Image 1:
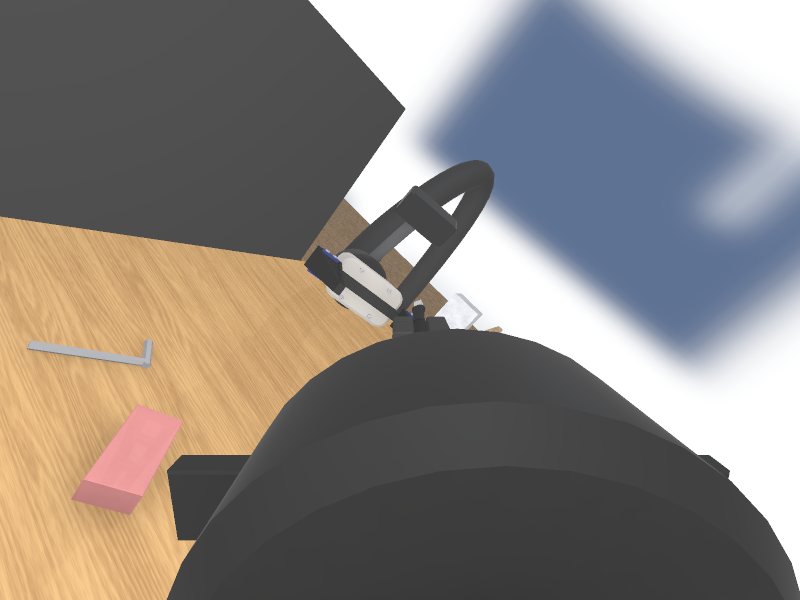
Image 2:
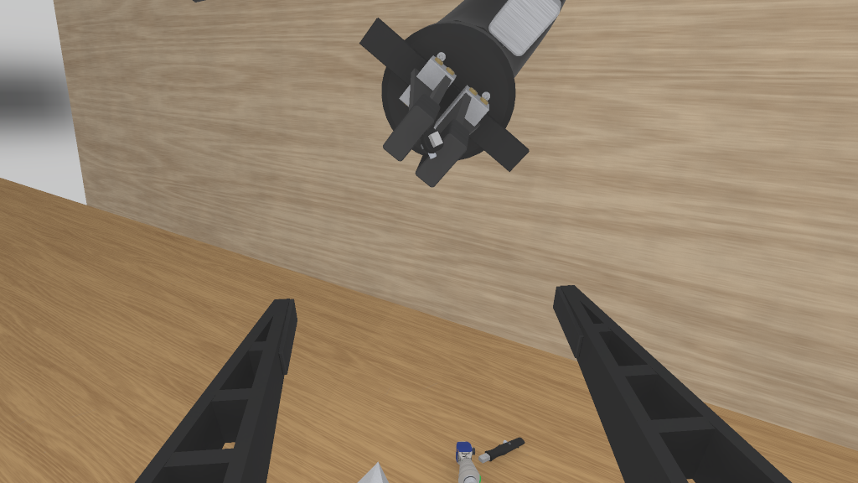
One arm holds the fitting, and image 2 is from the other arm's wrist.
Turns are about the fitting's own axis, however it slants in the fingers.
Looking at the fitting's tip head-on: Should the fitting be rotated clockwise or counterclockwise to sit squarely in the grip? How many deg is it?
26° counterclockwise

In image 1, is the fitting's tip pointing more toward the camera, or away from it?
away

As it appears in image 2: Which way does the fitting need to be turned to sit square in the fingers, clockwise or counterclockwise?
counterclockwise

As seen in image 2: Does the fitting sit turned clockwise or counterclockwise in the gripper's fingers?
clockwise

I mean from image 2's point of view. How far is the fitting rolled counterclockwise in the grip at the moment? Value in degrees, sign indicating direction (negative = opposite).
-26
